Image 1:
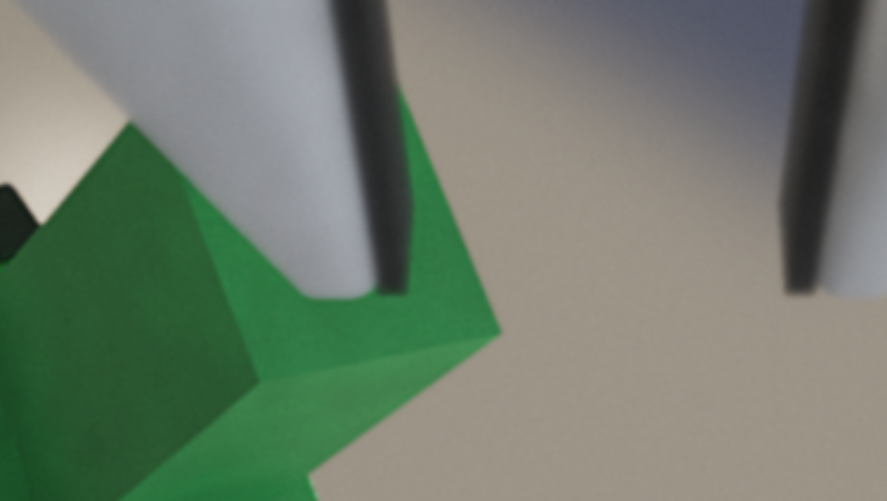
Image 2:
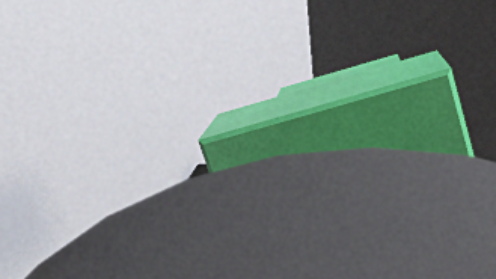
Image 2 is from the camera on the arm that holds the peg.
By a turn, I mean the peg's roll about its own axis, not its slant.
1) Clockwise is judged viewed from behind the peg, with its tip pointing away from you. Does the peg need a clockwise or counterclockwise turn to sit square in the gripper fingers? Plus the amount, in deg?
clockwise, 16°
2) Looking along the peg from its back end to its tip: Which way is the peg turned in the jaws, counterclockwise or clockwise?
counterclockwise
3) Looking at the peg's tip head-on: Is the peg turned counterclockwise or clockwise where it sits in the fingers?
clockwise
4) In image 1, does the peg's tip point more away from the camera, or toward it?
toward
